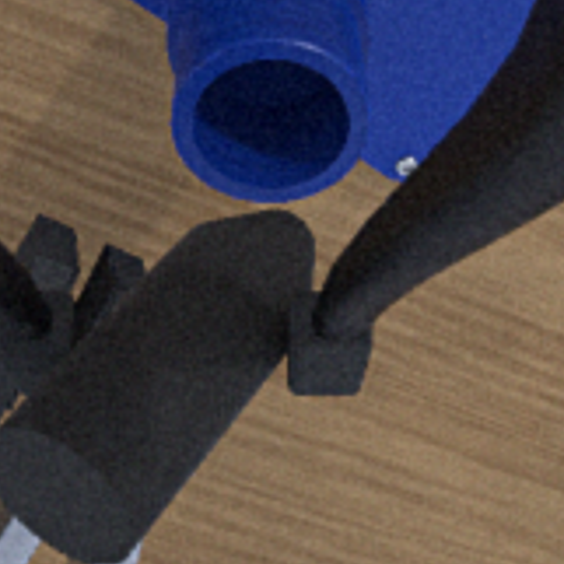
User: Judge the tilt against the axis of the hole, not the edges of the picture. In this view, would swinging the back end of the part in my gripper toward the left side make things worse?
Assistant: Yes
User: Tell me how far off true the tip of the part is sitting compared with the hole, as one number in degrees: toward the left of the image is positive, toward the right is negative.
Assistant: -29°
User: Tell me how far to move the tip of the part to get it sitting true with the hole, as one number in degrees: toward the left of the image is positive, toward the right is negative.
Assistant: 29°
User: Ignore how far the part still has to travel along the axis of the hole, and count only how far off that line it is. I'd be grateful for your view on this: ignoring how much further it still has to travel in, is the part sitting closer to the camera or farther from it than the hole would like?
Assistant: farther
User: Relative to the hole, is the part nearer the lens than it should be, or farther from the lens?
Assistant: Farther
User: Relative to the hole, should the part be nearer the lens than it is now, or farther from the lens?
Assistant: Nearer
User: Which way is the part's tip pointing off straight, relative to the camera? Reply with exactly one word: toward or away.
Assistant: away
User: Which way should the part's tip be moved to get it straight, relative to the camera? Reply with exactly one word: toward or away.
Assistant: toward
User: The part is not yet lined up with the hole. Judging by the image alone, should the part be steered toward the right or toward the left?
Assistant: Toward the left
